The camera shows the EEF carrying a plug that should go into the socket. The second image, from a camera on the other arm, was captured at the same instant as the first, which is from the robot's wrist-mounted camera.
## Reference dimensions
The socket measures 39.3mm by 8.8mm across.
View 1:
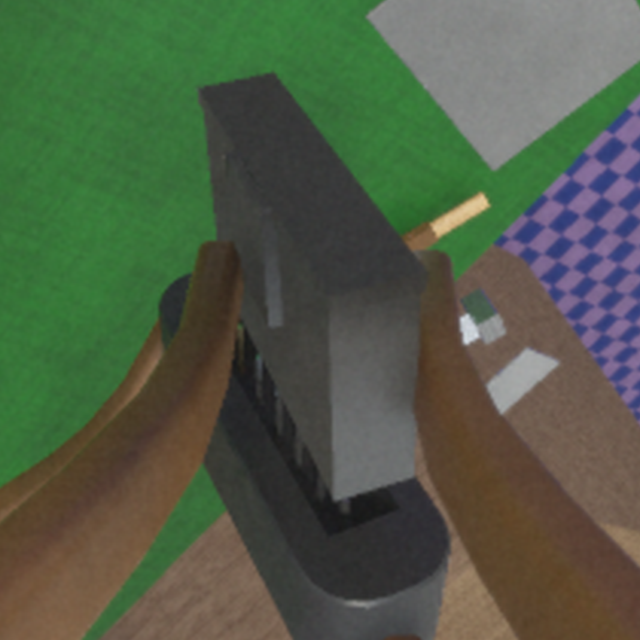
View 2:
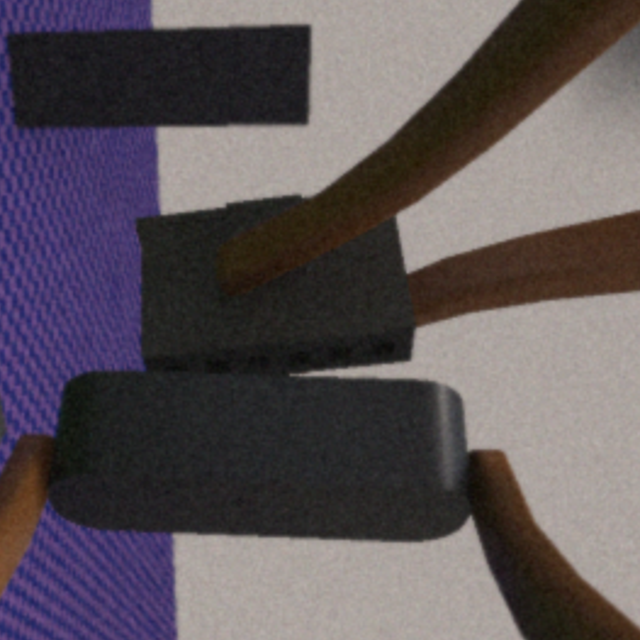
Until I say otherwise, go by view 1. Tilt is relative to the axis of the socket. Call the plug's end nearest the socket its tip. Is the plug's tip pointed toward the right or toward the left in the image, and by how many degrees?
Toward the right, 3°

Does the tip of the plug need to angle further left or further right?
Further left

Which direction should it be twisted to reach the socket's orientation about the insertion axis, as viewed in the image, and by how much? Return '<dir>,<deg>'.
counterclockwise,5

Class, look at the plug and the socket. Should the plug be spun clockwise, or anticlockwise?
anticlockwise

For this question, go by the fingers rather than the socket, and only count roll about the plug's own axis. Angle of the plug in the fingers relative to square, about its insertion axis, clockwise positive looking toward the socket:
-22°

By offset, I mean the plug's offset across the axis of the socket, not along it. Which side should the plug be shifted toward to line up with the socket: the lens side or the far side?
the far side

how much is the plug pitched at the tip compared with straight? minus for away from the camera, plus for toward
+5°

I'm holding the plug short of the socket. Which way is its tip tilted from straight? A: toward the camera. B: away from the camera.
A

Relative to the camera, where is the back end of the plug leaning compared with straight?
Away from the camera

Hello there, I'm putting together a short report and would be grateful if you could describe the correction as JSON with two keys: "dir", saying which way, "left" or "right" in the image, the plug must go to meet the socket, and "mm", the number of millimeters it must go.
{"dir": "left", "mm": 2}
